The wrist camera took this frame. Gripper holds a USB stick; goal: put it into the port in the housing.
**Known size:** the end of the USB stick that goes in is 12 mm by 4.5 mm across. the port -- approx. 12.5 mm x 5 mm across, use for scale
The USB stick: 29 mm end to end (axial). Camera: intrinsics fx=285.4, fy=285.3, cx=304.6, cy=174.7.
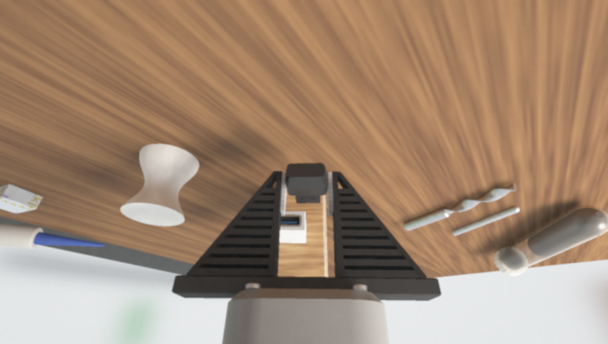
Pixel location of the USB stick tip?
(308, 199)

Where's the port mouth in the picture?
(288, 220)

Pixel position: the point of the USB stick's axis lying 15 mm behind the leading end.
(307, 185)

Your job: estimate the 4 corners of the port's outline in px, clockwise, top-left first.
(277, 216), (299, 216), (299, 224), (276, 224)

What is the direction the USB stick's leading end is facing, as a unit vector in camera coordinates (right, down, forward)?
[0.05, 0.49, 0.87]

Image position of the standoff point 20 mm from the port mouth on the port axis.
(285, 205)

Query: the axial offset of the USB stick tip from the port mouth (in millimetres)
18.7

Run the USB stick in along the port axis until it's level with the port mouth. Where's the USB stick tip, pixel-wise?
(308, 214)

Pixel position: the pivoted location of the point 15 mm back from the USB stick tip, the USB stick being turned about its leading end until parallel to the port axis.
(308, 184)

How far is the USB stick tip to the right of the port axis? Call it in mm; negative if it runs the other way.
11.6

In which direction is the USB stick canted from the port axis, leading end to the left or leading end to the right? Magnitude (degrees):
2.0 deg right

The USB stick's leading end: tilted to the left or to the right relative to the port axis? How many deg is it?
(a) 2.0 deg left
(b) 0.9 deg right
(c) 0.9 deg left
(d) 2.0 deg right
d

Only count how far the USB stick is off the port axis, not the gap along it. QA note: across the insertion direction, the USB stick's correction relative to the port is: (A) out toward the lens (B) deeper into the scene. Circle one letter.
A
